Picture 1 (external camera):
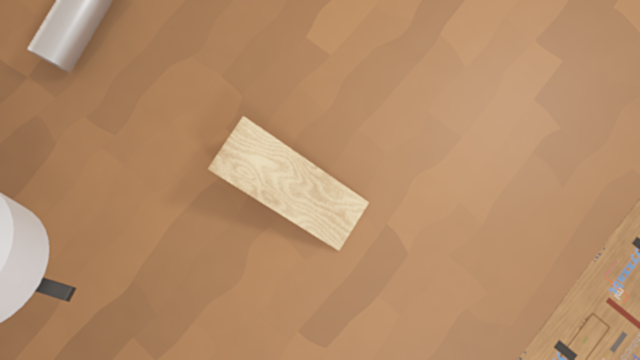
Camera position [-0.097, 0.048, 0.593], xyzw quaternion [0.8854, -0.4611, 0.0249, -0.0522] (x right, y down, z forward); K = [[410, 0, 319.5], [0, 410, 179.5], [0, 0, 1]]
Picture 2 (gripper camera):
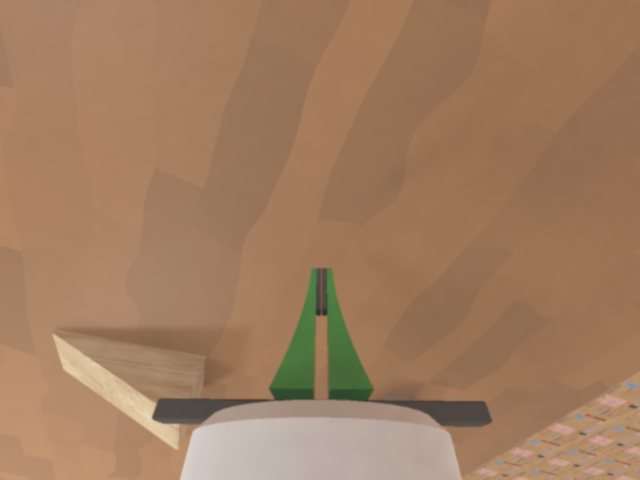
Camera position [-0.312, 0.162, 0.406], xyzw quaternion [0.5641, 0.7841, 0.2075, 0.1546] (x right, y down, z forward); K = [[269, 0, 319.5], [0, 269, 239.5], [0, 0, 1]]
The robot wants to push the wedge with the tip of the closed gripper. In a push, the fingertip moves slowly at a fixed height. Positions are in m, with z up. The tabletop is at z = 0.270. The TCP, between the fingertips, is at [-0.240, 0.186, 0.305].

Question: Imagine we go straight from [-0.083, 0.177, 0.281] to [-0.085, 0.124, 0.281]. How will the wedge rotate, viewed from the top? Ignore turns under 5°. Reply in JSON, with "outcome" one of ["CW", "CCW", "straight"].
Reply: {"outcome": "straight"}
